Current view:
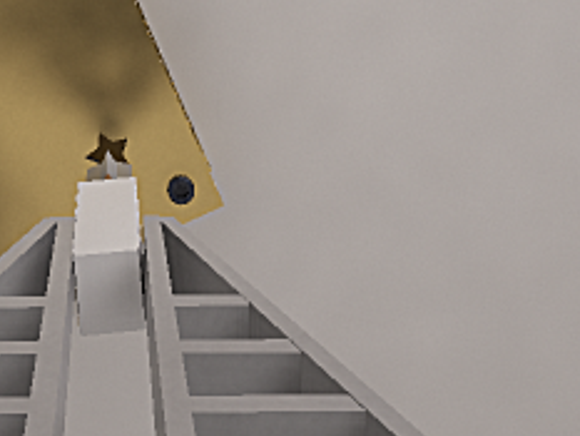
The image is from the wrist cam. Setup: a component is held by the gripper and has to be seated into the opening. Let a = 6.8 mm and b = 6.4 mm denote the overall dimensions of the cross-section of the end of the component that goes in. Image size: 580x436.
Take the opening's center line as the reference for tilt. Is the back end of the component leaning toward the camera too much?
No

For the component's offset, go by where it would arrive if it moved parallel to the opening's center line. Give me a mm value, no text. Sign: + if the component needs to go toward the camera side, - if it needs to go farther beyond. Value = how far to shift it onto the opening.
-1.5

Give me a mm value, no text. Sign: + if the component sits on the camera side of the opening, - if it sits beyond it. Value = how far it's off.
1.5

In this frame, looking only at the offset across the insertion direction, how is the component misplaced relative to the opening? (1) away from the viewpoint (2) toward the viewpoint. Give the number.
2

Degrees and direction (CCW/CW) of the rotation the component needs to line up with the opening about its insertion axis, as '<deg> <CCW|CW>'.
18 CCW
